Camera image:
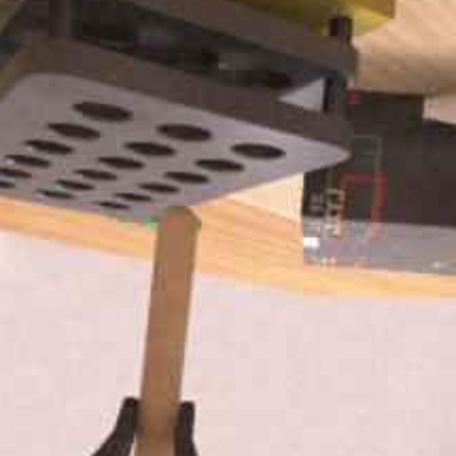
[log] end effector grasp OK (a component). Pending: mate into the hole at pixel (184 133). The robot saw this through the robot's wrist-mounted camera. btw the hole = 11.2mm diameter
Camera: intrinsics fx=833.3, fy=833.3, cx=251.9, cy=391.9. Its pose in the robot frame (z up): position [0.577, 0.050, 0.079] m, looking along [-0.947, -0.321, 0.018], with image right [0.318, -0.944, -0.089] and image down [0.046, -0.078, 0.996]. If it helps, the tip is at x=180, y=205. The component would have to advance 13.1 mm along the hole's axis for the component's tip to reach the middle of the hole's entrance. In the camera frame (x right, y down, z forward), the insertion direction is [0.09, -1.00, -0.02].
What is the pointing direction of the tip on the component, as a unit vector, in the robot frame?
[0.05, -0.01, -1.00]
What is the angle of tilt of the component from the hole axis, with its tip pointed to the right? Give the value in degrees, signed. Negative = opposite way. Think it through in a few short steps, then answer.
Tip at x=180, y=205
50 mm back along its center line: x=155, y=441
If it were straight, that would be at x=159, y=442
The difference has a component of 4.2 px to the left
At about 4.74 px/mm, that's 4.2 / 4.74 = 0.9 mm
Its rear end leans asin(0.9 / 50) = 1° that way, so its tip points to the right
Answer: 1
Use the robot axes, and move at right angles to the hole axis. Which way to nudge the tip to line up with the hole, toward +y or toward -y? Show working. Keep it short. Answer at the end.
Move to the right ≈ -0.5 mm, along [0.22, -0.98, 0.00]
Move further from the camera ≈ -6.8 mm, along [-0.98, -0.22, 0.00]
y: -0.5 × -0.98 + -6.8 × -0.22 = 2.0 mm
Answer: +y
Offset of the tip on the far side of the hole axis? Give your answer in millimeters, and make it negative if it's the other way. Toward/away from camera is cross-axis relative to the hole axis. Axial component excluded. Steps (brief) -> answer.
Tip at x=180, y=205, hole at x=184, y=133
Gap along the axis ≈ 13.1 mm
Pushed straight in, it lands at x=185, y=142
Its miss has a component of 9.1 px further from the camera
Scale that way ≈ 1.35 px/mm
Offset = 9.1 / 1.35 = 6.7 mm
Answer: 6.7
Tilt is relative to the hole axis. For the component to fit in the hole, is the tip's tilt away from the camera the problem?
No
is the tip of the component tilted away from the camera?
no
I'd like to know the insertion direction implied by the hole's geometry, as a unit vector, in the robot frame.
[0.00, 0.00, -1.00]
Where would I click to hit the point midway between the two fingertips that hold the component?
x=159, y=411
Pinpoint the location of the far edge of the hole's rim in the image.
x=183, y=141
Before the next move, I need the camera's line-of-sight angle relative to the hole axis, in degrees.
74 deg
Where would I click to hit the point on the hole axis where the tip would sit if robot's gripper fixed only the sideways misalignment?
x=178, y=198
